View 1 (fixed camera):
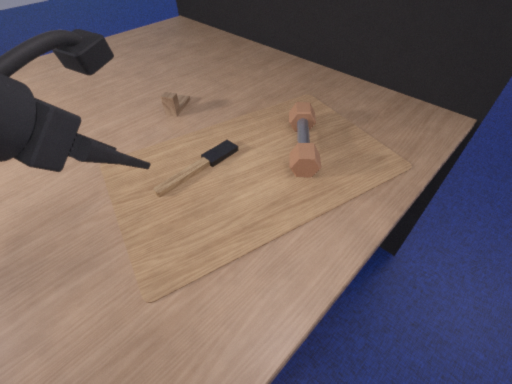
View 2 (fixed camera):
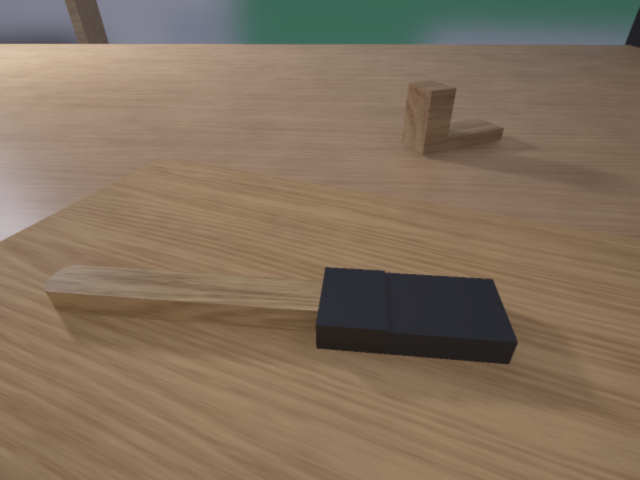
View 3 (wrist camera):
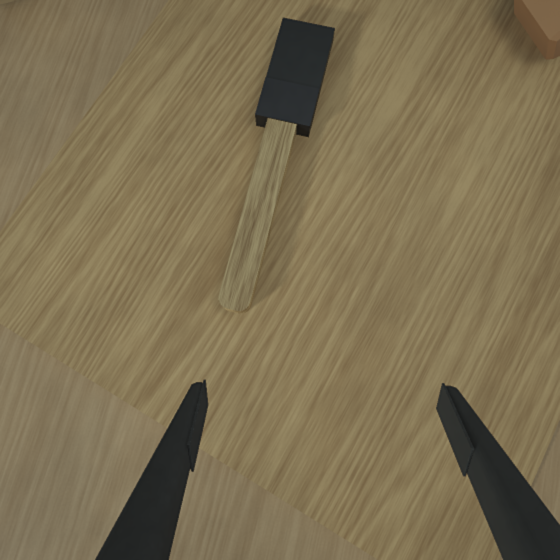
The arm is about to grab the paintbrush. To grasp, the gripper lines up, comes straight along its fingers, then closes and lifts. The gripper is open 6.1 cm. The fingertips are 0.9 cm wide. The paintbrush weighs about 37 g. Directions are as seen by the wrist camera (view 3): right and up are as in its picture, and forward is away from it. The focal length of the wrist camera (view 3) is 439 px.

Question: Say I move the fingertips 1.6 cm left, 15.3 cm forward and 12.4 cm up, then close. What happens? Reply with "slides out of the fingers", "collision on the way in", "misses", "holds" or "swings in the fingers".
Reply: holds
